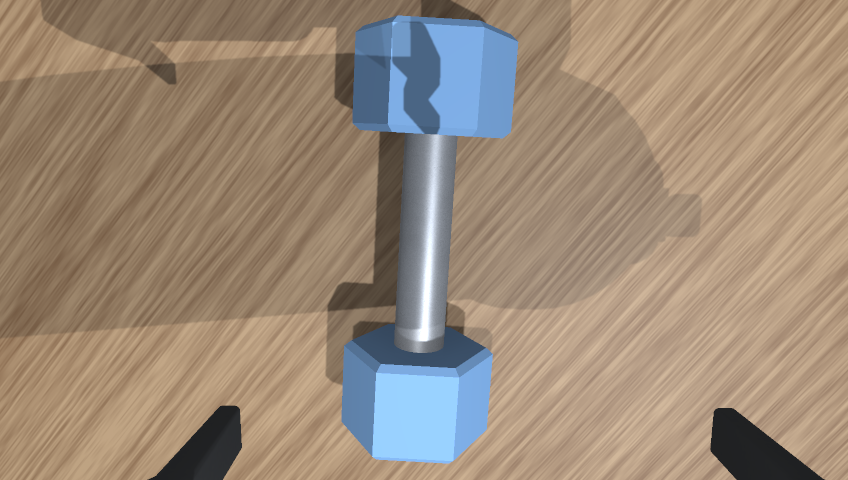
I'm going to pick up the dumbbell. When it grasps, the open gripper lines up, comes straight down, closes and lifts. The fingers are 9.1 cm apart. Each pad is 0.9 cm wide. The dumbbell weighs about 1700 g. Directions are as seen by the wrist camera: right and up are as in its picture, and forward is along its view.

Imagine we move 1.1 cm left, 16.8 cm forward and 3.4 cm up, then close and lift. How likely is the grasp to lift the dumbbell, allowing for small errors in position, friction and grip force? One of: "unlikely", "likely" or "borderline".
borderline

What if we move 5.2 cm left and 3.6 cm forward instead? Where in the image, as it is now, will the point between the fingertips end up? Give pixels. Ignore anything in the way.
[256, 384]

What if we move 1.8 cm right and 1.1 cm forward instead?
[556, 413]

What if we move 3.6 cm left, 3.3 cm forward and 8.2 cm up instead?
[321, 55]

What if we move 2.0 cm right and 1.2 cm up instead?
[580, 369]

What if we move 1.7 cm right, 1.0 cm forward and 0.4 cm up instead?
[552, 397]
